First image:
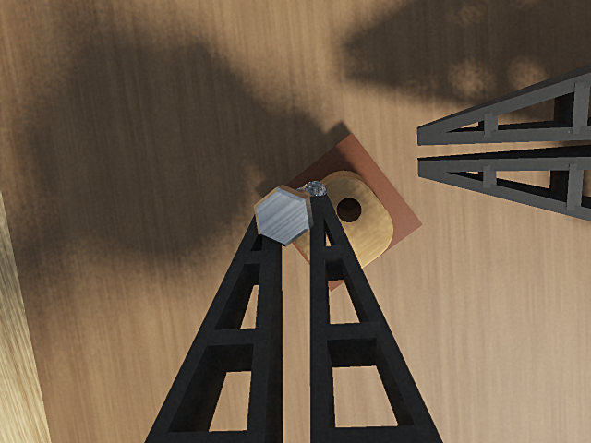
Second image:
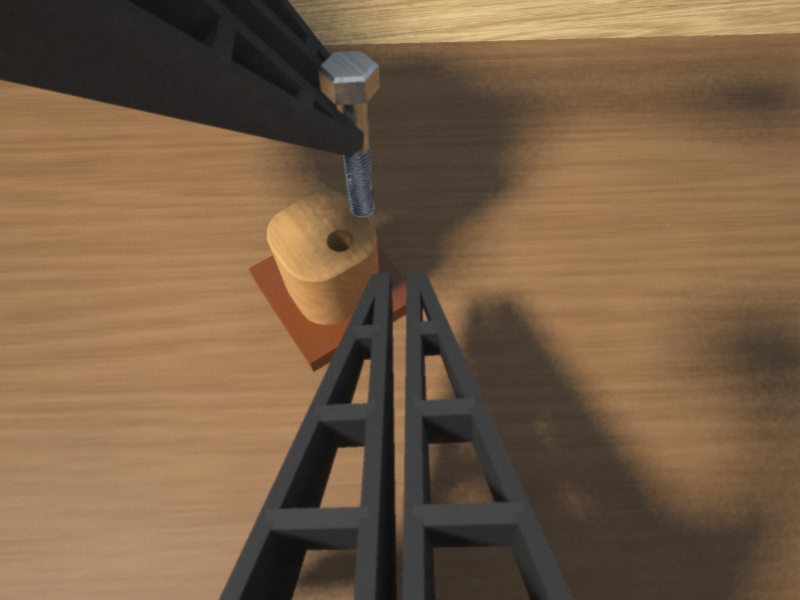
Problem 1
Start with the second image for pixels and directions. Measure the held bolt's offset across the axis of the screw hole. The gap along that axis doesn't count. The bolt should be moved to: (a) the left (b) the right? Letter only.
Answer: a

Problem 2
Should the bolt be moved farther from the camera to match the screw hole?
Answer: No

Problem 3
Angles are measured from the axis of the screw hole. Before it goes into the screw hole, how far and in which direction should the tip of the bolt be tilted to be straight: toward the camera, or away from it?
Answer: 6.9° away from the camera

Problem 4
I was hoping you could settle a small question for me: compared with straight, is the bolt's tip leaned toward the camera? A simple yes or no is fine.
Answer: Yes

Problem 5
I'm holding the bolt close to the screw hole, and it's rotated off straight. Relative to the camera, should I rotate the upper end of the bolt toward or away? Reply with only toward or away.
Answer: toward
